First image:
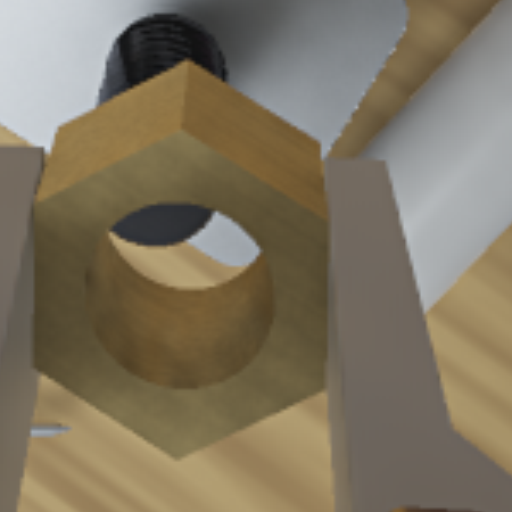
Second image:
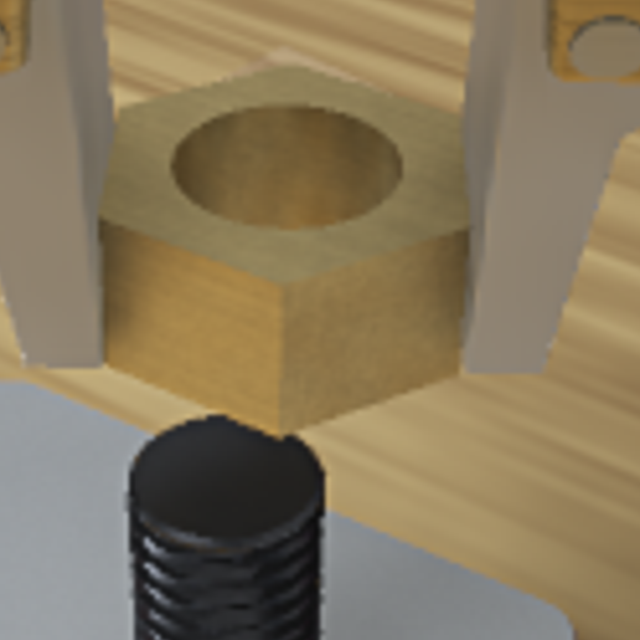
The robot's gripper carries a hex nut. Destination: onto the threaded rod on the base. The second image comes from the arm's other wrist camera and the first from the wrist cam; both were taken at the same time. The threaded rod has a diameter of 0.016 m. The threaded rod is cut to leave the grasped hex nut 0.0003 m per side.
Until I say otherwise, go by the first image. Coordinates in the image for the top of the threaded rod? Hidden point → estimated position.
(151, 181)
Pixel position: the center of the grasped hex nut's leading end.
(186, 206)
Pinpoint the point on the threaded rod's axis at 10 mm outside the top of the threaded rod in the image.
(144, 236)
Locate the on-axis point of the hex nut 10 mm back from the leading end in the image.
(181, 270)
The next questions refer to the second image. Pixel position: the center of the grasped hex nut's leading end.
(285, 313)
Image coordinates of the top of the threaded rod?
(226, 474)
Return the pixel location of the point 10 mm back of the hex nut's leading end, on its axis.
(286, 205)
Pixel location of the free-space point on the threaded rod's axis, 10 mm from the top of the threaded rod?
(225, 375)
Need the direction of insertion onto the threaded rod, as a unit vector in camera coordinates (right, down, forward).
[-0.02, 0.81, 0.58]
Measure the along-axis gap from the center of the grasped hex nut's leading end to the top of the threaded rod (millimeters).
12 mm
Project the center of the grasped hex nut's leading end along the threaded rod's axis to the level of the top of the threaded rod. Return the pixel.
(283, 435)
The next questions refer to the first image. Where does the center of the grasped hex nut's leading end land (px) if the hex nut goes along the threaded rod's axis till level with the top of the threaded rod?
(192, 140)
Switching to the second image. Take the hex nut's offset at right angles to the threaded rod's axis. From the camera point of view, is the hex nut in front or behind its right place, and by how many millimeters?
Behind, 5 mm
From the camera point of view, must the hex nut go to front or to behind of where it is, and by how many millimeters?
To front, 5 mm
